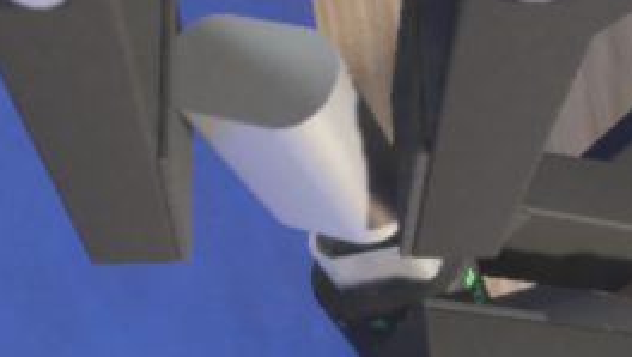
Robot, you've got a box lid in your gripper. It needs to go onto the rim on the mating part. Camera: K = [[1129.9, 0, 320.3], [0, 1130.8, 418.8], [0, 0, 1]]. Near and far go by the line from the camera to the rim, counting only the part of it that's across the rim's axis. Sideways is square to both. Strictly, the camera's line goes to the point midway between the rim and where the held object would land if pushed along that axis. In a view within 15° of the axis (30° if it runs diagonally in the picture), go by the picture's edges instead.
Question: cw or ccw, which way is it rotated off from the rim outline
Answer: cw

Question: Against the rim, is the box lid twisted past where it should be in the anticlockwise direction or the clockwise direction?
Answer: clockwise

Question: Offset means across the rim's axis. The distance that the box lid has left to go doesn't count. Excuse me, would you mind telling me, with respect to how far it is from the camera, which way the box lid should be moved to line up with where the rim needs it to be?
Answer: Farther from the camera

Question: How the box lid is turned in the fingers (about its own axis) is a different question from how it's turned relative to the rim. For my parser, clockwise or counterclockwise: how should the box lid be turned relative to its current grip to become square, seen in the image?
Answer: counterclockwise

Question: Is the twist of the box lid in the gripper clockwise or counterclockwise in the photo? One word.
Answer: clockwise

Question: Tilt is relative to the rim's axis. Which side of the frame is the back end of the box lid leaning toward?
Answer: Left

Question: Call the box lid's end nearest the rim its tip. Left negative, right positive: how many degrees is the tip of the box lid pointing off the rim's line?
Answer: 2°

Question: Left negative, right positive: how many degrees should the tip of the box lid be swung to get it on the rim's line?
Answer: -2°

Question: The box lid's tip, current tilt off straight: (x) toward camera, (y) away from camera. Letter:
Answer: y

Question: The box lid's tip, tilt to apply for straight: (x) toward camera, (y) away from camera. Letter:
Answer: x

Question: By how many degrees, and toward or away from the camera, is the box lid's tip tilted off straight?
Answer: 4 degrees, away from the camera.
